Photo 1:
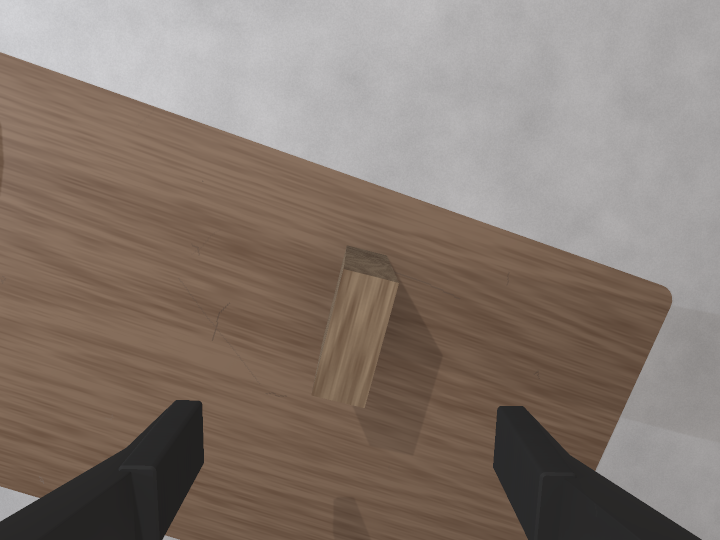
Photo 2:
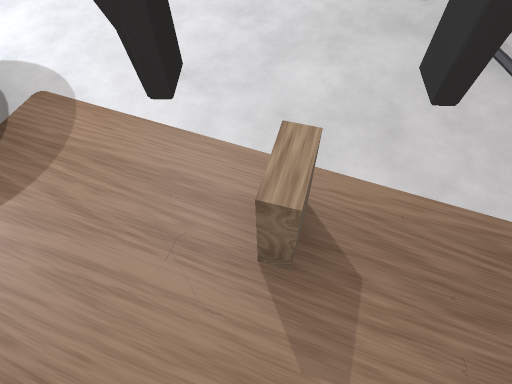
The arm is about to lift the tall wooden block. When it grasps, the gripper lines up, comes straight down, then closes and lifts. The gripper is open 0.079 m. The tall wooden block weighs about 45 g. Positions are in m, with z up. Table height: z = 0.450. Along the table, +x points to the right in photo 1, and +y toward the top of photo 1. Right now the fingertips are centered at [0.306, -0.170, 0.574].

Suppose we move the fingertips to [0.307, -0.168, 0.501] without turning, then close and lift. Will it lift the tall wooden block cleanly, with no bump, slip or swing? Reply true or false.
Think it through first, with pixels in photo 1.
Open fingertips: [258, 339] and [449, 343]
Their height above the table: 0.051 m
Way in: clear.
The fingers overlap it by 0.021 m from their tips.
Width at the pads: 0.024 m
Once gripped, the pads press on it head-on.
Weight: about 45 g
Center of mass: [354, 315], 0.008 m horizontally from the middle of where it's gripped
The pads can hold that.
Answer: true
